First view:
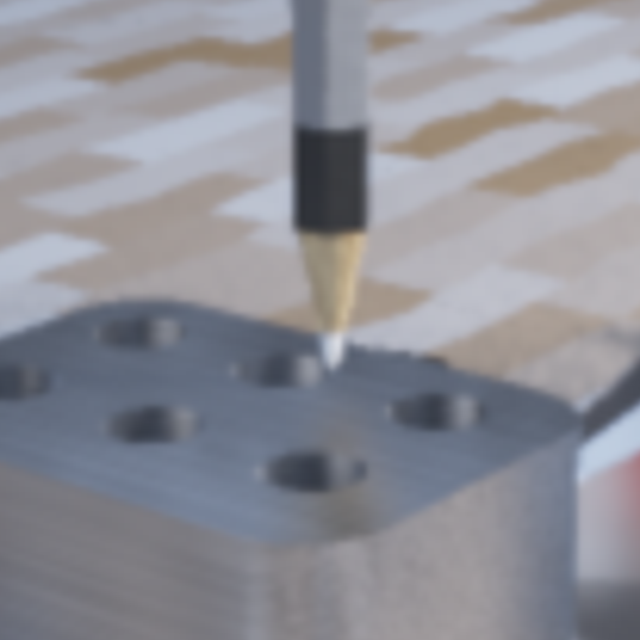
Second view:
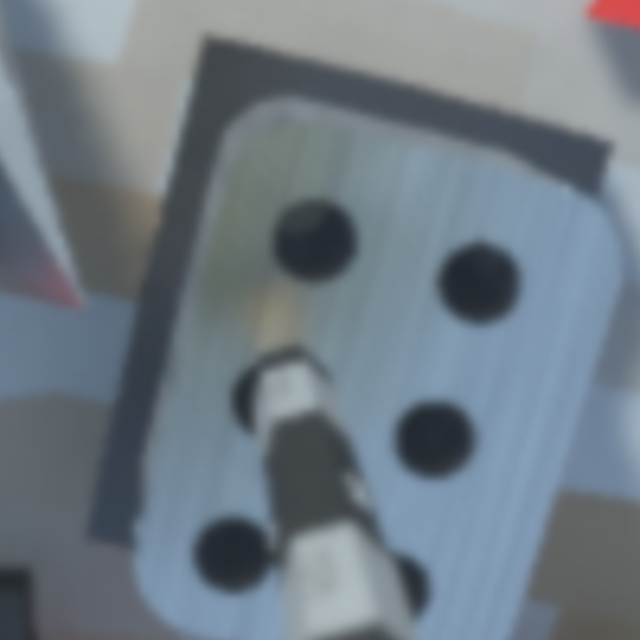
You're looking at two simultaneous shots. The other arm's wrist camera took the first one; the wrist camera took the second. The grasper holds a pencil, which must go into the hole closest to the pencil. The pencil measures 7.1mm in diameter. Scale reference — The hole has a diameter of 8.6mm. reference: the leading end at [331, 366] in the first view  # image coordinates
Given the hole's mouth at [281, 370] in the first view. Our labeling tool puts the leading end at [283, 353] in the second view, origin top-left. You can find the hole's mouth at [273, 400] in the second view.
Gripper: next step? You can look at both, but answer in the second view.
Shift the pencil 0.9 mm left and 5.1 mm down in the image. Then push it straight in.
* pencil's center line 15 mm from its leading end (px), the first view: [331, 199]
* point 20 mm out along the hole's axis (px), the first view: [280, 150]
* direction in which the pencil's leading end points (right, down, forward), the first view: [-0.01, 0.95, 0.30]
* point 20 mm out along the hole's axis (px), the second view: [282, 448]
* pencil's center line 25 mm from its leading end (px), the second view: [296, 408]
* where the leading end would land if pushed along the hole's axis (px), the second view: [282, 350]
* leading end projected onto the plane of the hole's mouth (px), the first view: [331, 382]

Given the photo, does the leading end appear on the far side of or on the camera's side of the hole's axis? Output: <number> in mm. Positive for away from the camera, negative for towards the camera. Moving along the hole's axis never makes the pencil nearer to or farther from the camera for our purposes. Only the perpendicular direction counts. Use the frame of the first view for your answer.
-3.0
